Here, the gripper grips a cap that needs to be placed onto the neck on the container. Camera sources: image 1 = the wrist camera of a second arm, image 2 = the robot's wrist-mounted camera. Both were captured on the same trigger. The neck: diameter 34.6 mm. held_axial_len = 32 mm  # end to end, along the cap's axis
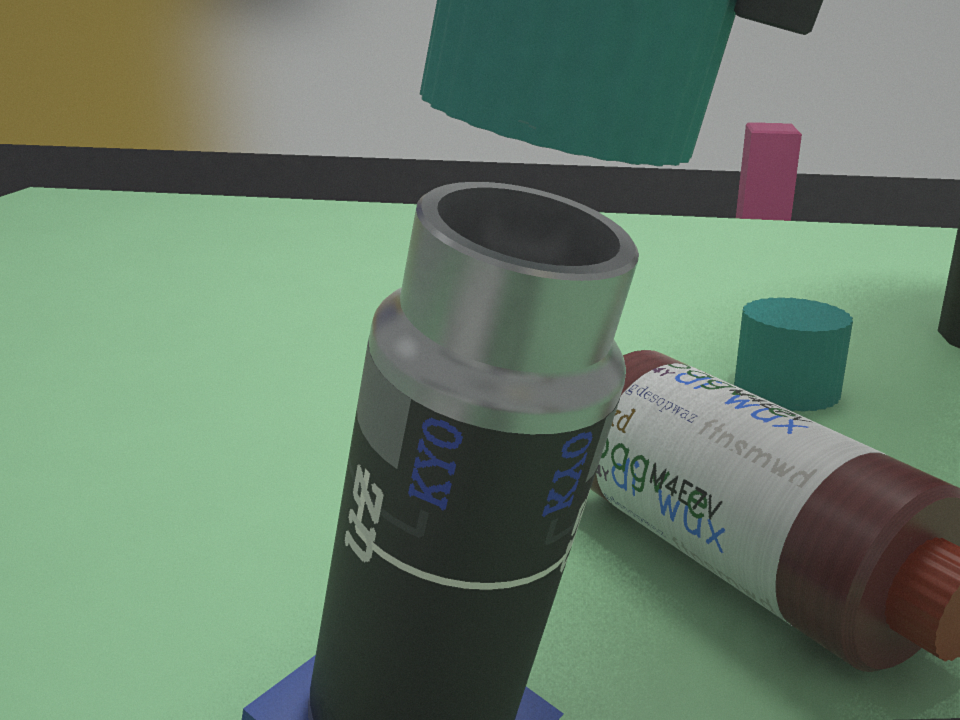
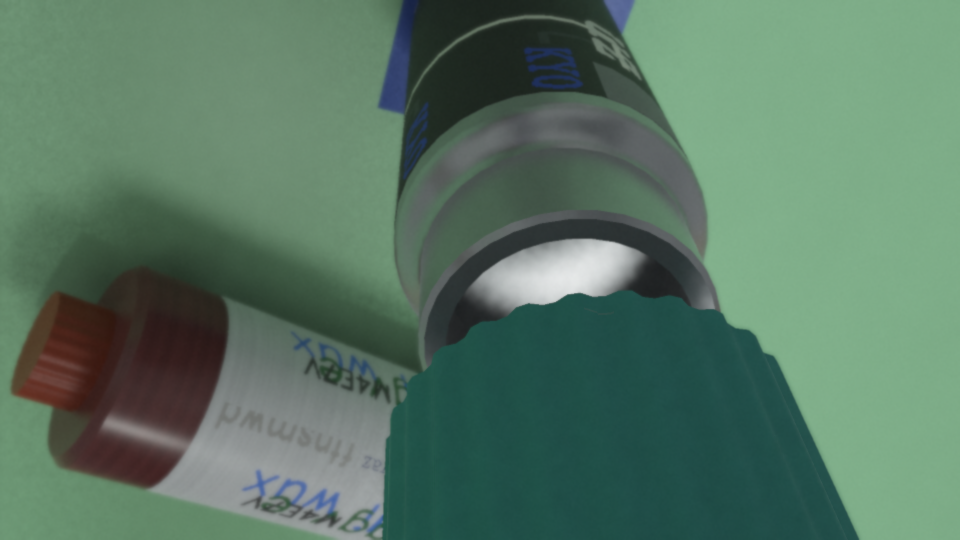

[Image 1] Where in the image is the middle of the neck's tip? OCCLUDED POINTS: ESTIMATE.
(529, 224)

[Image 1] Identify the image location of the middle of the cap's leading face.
(555, 123)

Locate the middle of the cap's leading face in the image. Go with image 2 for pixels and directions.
(587, 446)

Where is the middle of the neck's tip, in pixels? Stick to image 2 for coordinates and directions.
(570, 346)

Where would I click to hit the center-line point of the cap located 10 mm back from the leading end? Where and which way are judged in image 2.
(604, 532)

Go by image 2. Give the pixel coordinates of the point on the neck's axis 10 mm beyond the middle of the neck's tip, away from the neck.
(582, 405)

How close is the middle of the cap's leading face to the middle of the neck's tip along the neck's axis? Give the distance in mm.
15.7 mm

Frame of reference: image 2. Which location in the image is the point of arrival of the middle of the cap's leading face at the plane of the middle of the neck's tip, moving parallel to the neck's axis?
(568, 348)

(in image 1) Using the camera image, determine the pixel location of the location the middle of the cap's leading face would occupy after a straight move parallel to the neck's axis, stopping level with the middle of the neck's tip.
(530, 223)

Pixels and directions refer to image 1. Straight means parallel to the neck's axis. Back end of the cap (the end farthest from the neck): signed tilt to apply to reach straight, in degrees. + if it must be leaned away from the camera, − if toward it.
-5°

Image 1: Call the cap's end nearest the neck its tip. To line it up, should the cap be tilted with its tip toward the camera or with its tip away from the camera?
Tilt it 5° with its tip away from the camera.

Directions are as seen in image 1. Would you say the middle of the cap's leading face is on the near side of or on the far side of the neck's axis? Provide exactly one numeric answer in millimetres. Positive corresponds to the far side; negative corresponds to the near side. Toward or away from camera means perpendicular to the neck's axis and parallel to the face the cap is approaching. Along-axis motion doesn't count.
+0.3
